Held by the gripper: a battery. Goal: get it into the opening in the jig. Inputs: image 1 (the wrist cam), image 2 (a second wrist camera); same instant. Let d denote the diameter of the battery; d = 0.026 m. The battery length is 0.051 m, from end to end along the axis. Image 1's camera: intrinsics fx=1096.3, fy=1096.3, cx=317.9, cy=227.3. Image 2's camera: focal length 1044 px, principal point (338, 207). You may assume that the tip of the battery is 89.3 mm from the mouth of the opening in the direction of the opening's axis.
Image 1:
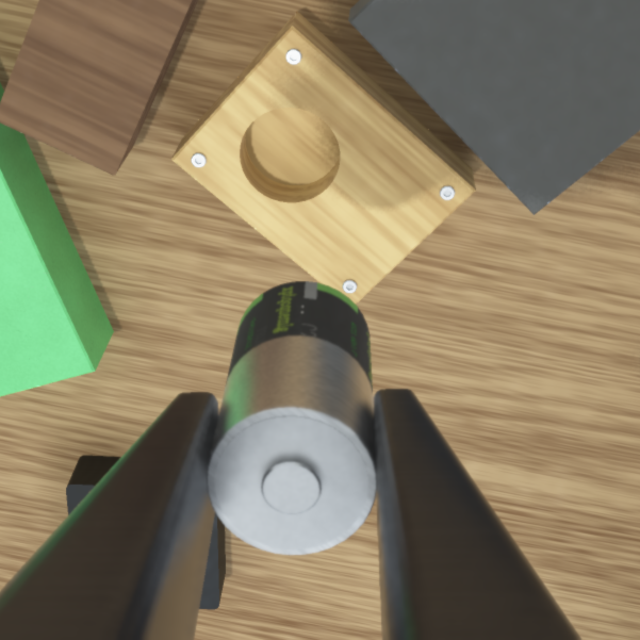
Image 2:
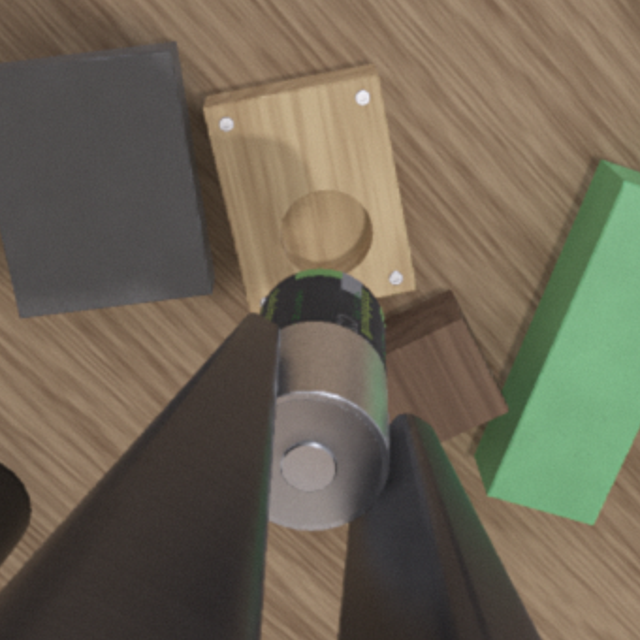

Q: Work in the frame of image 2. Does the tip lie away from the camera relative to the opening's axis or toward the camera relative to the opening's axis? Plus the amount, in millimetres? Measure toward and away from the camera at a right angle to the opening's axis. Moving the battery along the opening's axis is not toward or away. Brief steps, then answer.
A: Image 2: tip at (321, 326), opening at (326, 234)
Image 1: tip at (303, 342), opening at (289, 156)
Let g be the gap along the axis, d the offset away from image 2's camera, and s the offset to the right in image 2
s ≈ -3.5 mm
In image 2 it looks 18.6 mm out along the axis: 0.33 g + 0.95 d + 0.02 s = 18.6
In image 1 it looks 34.5 mm out along the axis: 0.35 g - 0.52 d + 0.78 s = 34.5
Solving: g = 89.4 mm, d = -11.4 mm
Final answer: toward, 11.4 mm
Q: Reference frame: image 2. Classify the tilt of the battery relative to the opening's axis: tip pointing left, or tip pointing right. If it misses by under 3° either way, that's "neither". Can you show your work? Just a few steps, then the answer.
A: Tip at (321, 326)
50 mm back along its center line: (308, 464)
If it were straight, that would be at (331, 453)
The difference has a component of 23.7 px left
At about 6.26 px/mm, that's 23.7 / 6.26 = 3.8 mm
Its tail end leans asin(3.8 / 50) = 4° that way, so its tip points right
Final answer: right
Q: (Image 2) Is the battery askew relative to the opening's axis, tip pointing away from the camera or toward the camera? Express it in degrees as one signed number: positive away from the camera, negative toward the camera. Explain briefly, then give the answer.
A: Tip at (321, 326)
50 mm back along its center line: (308, 464)
If it were straight, that would be at (331, 453)
The difference has a component of 8.5 px away from the camera
At about 5.52 px/mm, that's 8.5 / 5.52 = 1.5 mm
Its tail end leans asin(1.5 / 50) = 2° that way, so its tip points toward the camera
Final answer: -2
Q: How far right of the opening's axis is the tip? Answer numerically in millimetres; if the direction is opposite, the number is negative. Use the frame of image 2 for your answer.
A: -3.5
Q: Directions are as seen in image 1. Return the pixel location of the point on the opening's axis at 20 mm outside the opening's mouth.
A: (283, 183)
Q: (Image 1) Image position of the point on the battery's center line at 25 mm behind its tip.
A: (298, 404)
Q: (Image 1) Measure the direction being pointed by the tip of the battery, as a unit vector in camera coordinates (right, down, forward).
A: [0.02, -0.33, 0.94]
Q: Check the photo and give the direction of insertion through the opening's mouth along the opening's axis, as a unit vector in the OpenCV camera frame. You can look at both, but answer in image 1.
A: [0.06, -0.40, 0.91]
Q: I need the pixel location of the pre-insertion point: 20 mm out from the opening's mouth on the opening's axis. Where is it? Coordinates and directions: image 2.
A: (329, 258)
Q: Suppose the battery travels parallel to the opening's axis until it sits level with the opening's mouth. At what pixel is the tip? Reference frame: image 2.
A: (311, 199)
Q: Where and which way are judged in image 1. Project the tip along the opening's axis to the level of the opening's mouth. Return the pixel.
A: (327, 176)
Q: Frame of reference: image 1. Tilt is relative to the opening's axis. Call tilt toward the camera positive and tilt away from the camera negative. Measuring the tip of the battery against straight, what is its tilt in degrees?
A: -5°
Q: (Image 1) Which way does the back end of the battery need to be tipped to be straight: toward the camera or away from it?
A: The back end needs to be tipped away from the camera.
